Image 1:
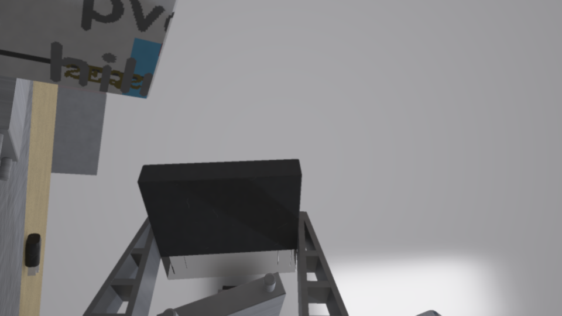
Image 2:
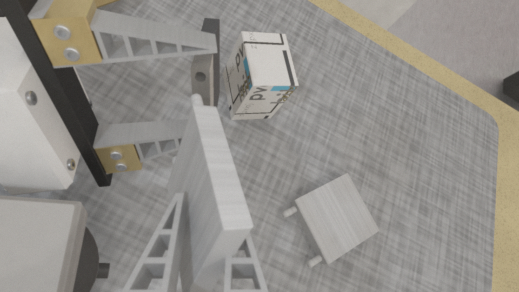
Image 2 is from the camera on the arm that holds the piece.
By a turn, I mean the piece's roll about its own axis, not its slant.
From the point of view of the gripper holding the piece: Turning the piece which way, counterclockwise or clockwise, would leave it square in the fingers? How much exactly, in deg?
20.2 deg counterclockwise
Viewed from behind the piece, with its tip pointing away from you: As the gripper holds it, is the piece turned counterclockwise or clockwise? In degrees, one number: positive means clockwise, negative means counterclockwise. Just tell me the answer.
20.2
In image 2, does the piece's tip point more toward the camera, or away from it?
Away
